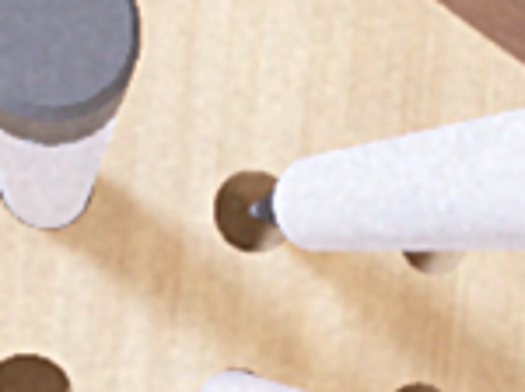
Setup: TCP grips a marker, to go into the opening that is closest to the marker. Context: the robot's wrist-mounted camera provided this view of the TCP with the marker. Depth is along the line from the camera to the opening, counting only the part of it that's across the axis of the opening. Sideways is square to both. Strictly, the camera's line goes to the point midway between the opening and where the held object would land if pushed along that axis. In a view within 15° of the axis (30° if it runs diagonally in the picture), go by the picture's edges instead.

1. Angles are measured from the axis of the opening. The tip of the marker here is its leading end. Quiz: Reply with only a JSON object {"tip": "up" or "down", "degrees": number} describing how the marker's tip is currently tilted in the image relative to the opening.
{"tip": "up", "degrees": 7}

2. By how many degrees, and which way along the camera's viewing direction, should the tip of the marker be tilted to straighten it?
7° away from the camera
